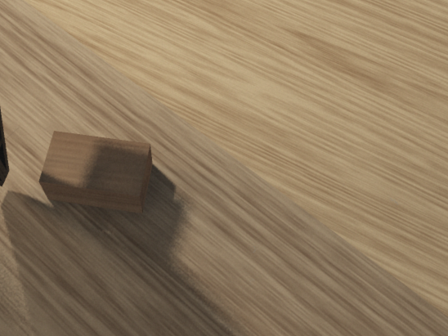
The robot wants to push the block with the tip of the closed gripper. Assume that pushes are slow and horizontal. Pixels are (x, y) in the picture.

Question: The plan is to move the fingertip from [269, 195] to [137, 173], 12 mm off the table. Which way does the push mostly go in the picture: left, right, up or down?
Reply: left

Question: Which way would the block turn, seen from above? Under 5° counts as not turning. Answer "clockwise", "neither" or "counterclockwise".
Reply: neither
